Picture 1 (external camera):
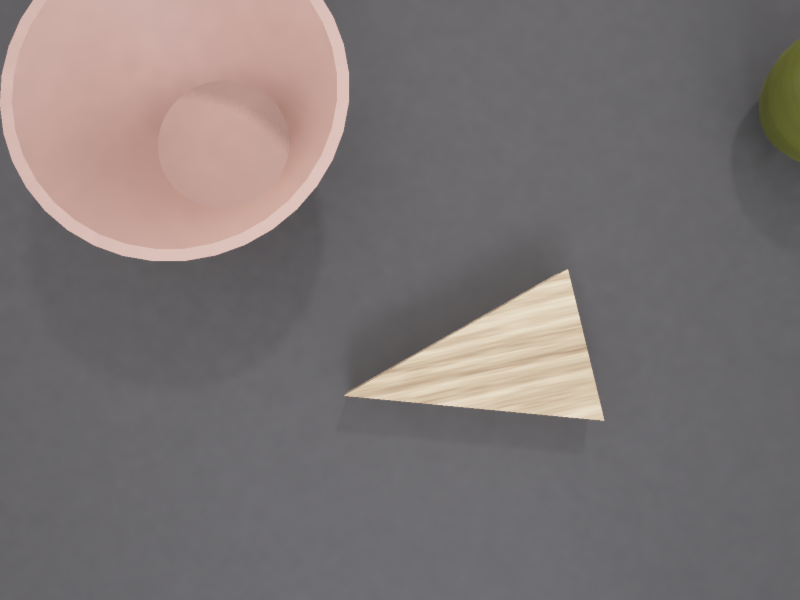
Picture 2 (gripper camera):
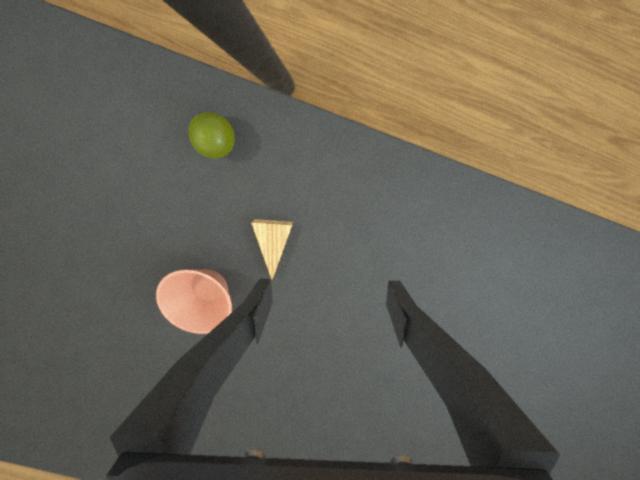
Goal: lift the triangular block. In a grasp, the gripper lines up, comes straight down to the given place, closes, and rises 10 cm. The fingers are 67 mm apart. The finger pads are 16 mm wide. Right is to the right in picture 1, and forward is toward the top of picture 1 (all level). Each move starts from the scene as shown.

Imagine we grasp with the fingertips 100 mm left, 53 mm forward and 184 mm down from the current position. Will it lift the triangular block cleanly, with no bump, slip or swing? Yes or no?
No

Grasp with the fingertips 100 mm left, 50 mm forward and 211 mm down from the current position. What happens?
A finger hits the table on the way in.

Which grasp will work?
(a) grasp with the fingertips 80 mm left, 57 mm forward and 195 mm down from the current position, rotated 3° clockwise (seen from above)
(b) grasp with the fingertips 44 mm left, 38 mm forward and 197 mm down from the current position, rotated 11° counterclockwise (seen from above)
(a)

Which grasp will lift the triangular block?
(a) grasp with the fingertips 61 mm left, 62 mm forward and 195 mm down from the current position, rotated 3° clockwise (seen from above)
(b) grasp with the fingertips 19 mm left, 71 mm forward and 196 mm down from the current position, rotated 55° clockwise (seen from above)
(a)

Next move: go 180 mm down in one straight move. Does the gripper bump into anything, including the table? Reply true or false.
false

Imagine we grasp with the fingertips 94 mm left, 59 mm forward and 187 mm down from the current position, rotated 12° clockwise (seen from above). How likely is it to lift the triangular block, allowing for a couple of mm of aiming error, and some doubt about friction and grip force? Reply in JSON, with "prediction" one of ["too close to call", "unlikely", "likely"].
{"prediction": "too close to call"}

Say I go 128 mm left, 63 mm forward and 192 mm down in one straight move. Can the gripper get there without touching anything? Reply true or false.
false
